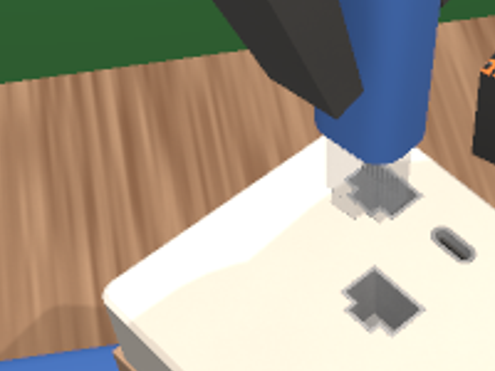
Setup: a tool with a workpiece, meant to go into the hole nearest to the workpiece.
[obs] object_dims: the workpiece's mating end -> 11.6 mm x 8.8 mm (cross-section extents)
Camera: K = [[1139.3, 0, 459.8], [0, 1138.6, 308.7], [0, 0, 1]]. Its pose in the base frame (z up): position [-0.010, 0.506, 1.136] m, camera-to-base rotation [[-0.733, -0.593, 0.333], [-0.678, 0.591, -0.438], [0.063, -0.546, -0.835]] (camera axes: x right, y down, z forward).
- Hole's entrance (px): (383,300)
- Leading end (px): (365,194)
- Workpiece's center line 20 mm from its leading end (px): (371,103)
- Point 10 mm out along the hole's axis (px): (383,269)
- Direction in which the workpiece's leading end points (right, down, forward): [-0.11, 0.59, 0.80]
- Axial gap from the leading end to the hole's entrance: 32 mm

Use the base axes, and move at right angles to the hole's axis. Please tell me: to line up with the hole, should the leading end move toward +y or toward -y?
-y

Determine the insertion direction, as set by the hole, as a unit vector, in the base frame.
[0.00, 0.00, -1.00]

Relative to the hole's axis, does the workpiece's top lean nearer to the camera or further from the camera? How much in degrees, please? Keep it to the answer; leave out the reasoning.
3 deg further

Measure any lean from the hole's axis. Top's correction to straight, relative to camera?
3° toward the camera.

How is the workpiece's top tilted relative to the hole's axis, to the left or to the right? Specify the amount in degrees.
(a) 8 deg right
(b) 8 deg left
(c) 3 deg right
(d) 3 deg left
c

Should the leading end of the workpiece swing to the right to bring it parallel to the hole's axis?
Yes

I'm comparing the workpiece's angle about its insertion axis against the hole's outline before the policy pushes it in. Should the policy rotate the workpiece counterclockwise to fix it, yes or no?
No.

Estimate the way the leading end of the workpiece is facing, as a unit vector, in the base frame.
[0.00, 0.07, -1.00]

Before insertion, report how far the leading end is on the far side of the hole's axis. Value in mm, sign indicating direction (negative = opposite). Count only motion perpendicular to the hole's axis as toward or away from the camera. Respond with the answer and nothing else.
-1

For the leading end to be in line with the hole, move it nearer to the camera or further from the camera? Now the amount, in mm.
1 mm further

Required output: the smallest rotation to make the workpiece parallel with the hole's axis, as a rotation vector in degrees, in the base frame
[-4, 0, 0]
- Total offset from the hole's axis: 3 mm
